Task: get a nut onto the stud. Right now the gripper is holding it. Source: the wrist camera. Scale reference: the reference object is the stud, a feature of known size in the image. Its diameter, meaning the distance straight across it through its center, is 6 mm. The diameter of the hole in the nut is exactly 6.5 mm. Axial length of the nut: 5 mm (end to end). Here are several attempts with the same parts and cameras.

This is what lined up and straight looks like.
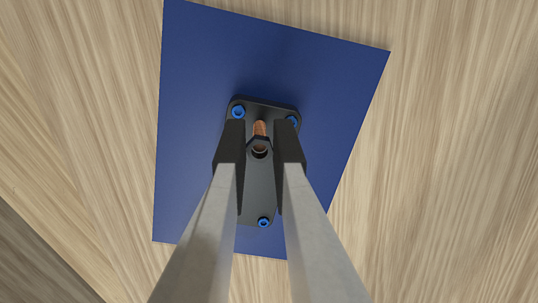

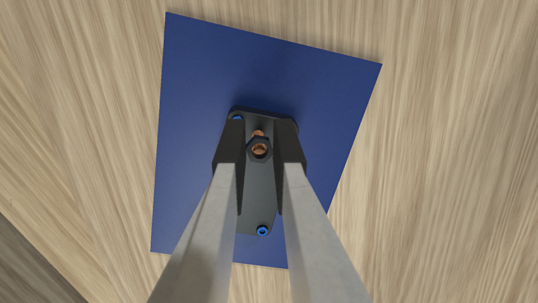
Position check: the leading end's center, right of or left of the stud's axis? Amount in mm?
0.3 mm right
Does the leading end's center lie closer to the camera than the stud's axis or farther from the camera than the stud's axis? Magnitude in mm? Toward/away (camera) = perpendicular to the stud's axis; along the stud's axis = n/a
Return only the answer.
4.5 mm closer
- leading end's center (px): (259, 146)
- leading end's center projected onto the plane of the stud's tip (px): (259, 144)
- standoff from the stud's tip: 2.1 mm

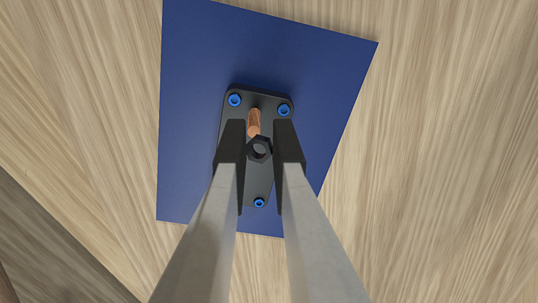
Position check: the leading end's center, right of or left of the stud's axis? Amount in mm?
3.1 mm right
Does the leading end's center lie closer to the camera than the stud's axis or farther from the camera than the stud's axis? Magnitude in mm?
0.8 mm farther
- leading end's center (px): (261, 146)
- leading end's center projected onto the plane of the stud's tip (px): (260, 133)
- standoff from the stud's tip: 11.8 mm
